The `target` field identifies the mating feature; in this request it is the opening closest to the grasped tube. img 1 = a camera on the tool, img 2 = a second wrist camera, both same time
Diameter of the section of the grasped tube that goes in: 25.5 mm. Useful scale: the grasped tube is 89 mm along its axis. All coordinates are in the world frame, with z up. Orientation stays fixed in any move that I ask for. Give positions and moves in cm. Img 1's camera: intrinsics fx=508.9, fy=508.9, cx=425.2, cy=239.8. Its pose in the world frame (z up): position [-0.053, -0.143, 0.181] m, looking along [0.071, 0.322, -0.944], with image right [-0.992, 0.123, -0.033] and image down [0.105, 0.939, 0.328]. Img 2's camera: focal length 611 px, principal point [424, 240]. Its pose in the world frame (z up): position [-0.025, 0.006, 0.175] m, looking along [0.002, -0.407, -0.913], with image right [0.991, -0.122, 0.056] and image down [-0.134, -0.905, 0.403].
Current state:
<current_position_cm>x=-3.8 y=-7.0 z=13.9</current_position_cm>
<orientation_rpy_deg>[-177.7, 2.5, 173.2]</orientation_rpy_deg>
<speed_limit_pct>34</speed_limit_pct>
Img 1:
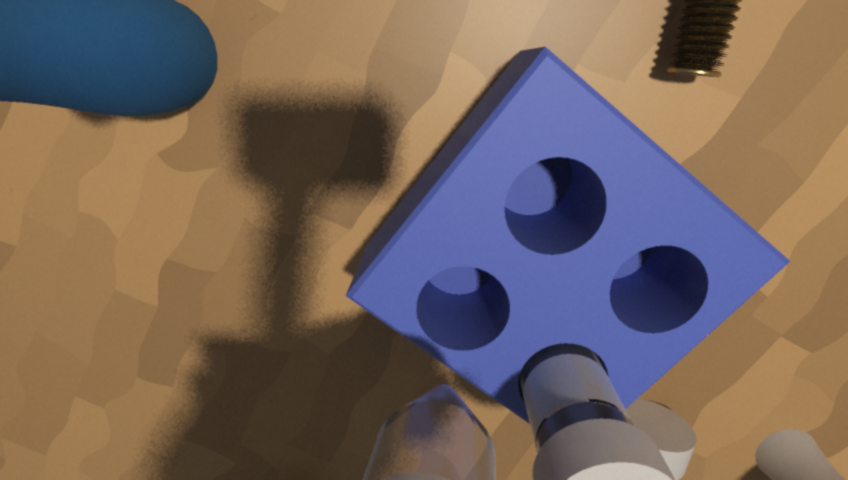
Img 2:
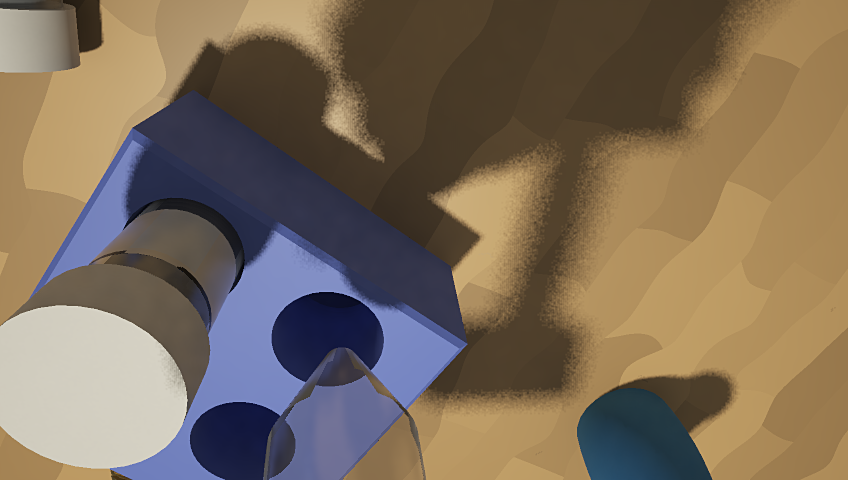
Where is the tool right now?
x=-3.8 y=-7.0 z=13.9

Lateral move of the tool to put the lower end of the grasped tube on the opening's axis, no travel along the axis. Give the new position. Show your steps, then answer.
Now at x=-3.8 y=-7.0 z=13.9
Move by x=-0.7 y=-1.1 z=0.0
x: -3.8 - 0.7 = -4.5
y: -7.0 - 1.1 = -8.1
z: 13.9 + 0.0 = 13.9
Answer: x=-4.5 y=-8.1 z=13.9

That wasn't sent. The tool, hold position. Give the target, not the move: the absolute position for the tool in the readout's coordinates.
x=-3.8 y=-7.0 z=13.9
